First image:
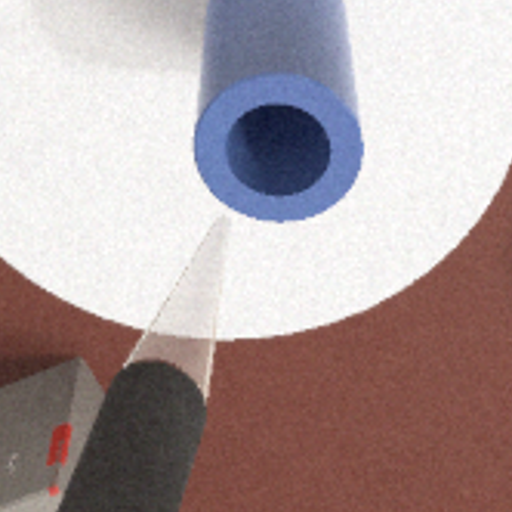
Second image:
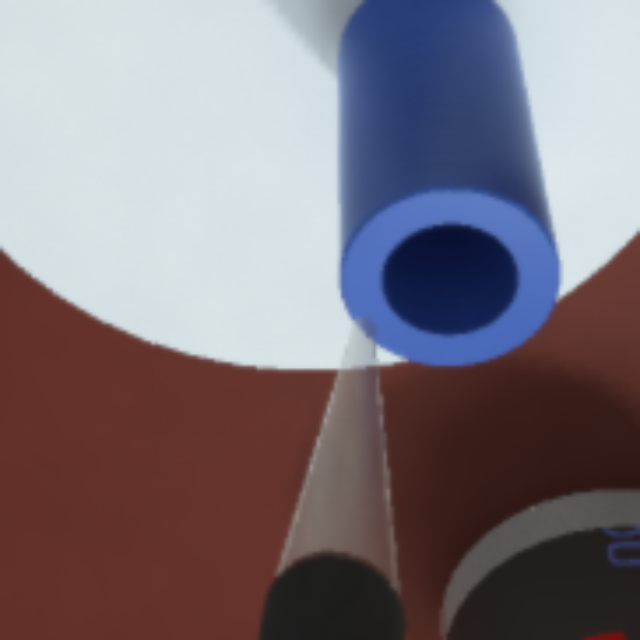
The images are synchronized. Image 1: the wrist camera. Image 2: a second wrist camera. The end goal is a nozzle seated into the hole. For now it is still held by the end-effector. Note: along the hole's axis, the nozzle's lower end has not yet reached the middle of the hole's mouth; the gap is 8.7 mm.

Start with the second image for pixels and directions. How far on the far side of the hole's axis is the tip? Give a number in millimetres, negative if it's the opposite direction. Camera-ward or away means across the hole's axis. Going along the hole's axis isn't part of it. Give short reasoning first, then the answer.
The second image: tip at [363, 326], hole at [450, 280]
The first image: tip at [223, 221], hole at [277, 150]
Let g be the gap along the axis, d the offset away from the second image's camera, and s the offset to the right in the second image
s ≈ -9.6 mm
In the second image it looks 3.8 mm out along the axis: 0.66 g + 0.75 d + 0.03 s = 3.8
In the first image it looks -7.7 mm across the axis (right is positive): 0.78 d + 0.62 s = -7.7
Solving: g = 8.7 mm, d = -2.2 mm
Final answer: -2.2
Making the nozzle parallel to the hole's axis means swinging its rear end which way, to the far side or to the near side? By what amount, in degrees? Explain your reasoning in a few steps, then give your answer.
If it were straight, the nozzle would be seen about 42° from end-on
It's seen about 34° from end-on
Its rear end leans 42 - 34 = 8° to the near side, so its tip points to the far side
Final answer: Far side, 8°
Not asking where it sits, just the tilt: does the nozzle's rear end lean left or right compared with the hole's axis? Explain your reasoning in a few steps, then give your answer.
Tip at [363, 326]
30 mm back along its center line: [342, 535]
If it were straight, that would be at [369, 577]
The difference has a component of 23.9 px left
At about 11.43 px/mm, that's 23.9 / 11.43 = 2.1 mm
Its rear end leans asin(2.1 / 30) = 4° that way, so its tip points right
Final answer: Left
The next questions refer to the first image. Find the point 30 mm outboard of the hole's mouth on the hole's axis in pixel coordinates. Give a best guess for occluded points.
[279, 278]
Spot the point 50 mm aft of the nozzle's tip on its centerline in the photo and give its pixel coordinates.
[132, 472]
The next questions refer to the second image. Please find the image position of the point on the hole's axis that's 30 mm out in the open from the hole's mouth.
[472, 507]
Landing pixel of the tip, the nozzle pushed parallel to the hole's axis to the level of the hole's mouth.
[362, 268]
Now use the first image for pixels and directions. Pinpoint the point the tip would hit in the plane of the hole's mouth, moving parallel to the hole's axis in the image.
[225, 186]
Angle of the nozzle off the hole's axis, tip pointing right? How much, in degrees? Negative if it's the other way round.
9
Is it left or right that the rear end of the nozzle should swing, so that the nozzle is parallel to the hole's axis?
Right
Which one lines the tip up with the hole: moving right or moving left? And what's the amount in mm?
Right, 7.5 mm
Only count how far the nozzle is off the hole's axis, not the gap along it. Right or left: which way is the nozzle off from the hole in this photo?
It's off to the left.
